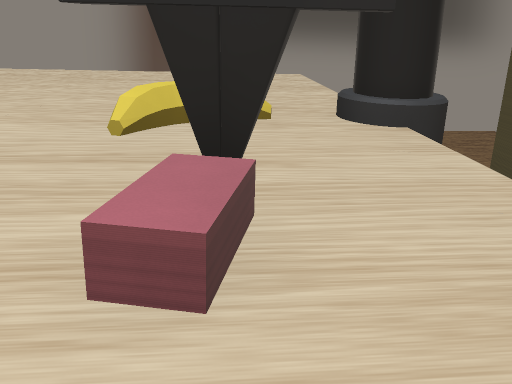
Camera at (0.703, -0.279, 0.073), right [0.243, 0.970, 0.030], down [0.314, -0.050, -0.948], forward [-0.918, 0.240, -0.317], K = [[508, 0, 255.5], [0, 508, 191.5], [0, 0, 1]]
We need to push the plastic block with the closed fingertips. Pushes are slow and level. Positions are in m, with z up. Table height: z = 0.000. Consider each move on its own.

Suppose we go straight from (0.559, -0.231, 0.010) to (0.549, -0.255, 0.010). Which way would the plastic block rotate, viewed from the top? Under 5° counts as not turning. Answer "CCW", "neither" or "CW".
neither

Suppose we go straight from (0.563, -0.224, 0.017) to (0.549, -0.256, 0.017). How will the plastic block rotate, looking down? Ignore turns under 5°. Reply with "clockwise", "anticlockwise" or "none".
none

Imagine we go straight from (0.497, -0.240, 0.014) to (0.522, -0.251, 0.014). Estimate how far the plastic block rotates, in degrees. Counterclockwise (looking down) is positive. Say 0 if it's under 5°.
0

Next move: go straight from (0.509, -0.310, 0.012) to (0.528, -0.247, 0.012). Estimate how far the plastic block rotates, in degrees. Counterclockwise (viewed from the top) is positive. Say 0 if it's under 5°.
-40

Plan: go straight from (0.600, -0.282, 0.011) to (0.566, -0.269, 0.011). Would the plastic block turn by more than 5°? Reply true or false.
false

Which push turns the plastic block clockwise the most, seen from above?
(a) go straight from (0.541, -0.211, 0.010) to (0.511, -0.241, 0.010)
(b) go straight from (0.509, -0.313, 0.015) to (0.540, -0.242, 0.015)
(b)

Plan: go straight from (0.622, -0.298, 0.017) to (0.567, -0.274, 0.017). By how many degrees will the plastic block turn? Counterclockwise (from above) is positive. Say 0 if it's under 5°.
0

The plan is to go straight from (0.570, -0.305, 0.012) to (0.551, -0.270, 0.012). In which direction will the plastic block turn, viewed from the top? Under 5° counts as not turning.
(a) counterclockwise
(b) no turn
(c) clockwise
a

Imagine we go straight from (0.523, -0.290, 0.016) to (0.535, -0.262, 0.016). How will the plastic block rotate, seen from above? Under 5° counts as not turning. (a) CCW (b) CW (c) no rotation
b

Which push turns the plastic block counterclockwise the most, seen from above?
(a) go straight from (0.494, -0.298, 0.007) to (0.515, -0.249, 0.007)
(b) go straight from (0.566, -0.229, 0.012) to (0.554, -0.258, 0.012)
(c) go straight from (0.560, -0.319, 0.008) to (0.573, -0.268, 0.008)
(c)

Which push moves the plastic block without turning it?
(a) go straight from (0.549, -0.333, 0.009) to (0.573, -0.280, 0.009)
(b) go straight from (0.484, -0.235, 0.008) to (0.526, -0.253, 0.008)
(b)
